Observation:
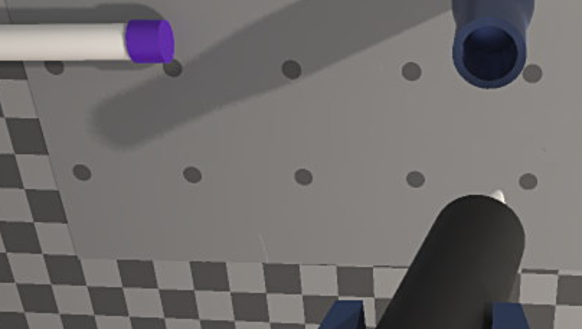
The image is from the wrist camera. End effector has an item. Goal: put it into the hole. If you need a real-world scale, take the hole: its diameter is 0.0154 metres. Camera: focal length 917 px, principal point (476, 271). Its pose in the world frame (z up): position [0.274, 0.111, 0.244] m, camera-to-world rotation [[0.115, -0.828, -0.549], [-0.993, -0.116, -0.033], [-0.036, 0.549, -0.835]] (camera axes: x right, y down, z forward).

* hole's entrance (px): (489, 53)
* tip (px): (497, 195)
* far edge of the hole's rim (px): (488, 80)
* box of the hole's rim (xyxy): [461, 26, 517, 80]
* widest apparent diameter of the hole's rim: 56 px
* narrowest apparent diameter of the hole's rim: 54 px
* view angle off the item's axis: 22.4 deg
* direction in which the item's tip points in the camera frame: [0.17, -0.43, 0.89]
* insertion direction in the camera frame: [0.04, -0.55, 0.83]
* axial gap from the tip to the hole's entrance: 78.0 mm
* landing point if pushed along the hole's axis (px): (502, 57)
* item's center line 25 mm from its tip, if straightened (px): (494, 262)
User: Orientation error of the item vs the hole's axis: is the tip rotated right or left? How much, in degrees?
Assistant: 8.0 deg right
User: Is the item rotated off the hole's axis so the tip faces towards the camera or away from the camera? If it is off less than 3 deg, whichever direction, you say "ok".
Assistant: away
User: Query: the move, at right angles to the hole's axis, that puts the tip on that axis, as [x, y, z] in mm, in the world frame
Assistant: [0.5, 3.6, 0.0]
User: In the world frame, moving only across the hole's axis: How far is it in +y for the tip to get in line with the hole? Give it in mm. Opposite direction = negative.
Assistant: 3.6
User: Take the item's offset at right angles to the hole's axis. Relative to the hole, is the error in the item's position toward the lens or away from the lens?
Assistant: Away from the lens
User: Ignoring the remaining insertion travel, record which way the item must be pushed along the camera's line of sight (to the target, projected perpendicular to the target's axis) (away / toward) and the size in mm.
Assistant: Toward, 0.8 mm
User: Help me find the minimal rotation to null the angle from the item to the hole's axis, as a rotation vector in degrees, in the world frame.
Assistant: [9, -7, 0]
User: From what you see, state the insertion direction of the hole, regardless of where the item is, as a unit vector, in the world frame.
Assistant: [0.00, 0.00, -1.00]
